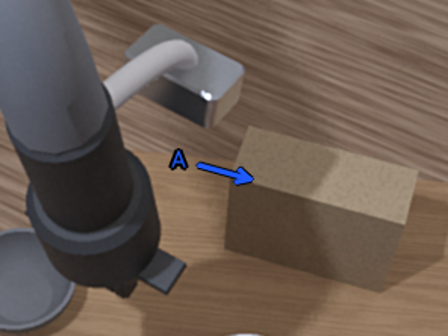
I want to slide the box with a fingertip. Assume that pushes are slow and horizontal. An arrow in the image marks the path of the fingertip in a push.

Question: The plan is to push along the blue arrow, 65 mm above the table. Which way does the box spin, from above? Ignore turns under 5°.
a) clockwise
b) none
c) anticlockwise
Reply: b
